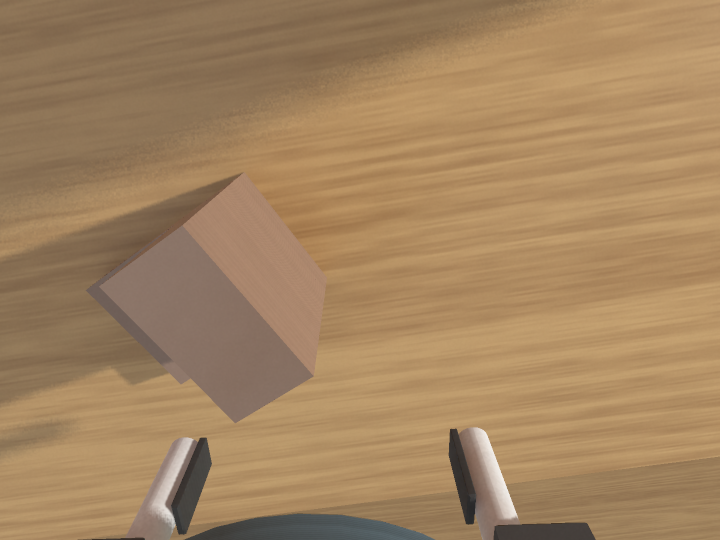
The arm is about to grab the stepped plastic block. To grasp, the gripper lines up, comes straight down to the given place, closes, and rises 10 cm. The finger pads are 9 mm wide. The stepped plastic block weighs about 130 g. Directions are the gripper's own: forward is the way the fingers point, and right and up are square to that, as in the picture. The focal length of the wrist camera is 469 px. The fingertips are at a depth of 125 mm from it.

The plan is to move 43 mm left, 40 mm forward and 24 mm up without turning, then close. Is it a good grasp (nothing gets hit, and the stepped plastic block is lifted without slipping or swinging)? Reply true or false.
false
